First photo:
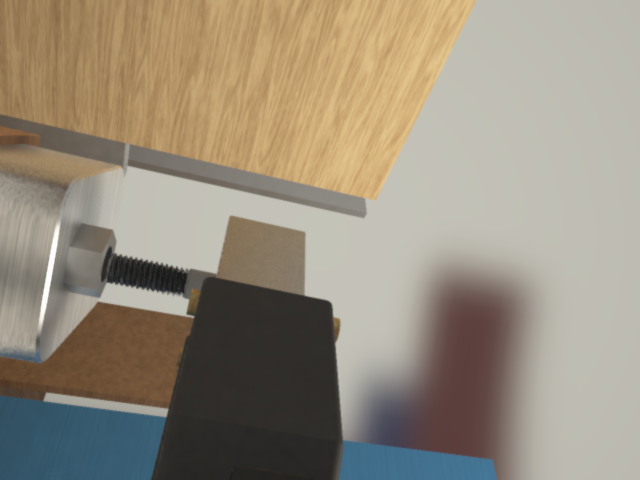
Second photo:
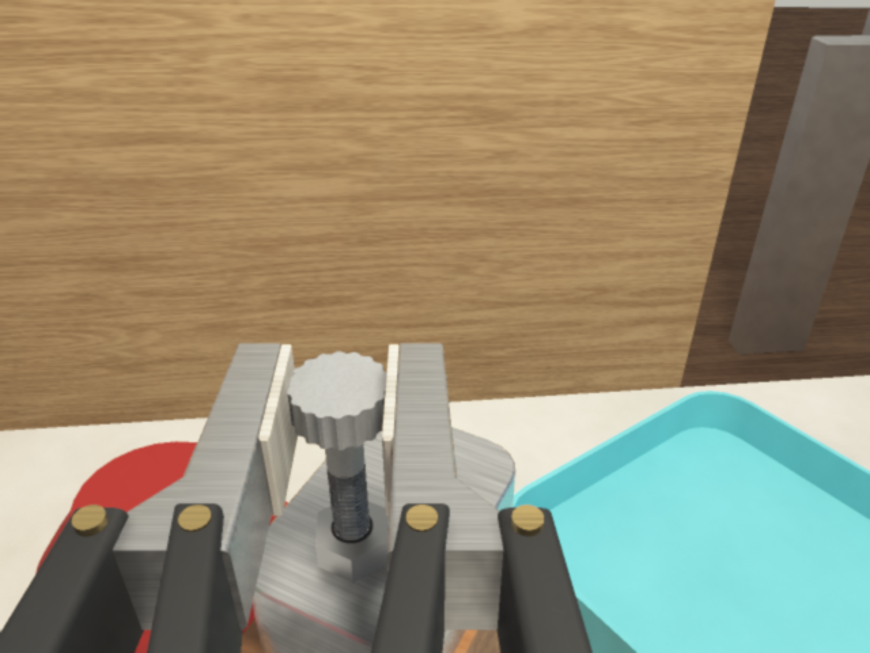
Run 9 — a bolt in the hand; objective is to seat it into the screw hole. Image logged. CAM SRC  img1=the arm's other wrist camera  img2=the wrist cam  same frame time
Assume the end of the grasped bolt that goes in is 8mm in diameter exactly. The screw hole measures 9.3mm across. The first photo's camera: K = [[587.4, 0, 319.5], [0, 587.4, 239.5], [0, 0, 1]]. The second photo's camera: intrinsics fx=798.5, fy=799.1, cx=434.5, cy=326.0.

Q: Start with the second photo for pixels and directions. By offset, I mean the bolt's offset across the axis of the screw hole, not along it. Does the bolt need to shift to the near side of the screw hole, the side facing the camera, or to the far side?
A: far
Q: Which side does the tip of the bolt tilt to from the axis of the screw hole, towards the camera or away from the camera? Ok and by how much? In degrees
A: 0°
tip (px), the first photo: (109, 267)
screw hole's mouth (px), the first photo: (106, 264)
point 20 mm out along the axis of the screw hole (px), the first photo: (186, 280)
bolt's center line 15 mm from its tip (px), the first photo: (170, 279)
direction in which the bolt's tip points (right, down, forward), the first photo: [-0.96, -0.21, -0.16]
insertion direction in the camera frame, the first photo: [-0.96, -0.21, -0.16]
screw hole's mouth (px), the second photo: (352, 526)
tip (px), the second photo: (351, 526)
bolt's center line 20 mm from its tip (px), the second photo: (345, 461)
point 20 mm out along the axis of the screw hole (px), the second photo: (346, 461)
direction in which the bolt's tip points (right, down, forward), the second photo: [0.00, 0.81, 0.59]
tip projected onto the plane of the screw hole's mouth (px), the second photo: (352, 529)
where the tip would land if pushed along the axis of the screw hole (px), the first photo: (105, 266)
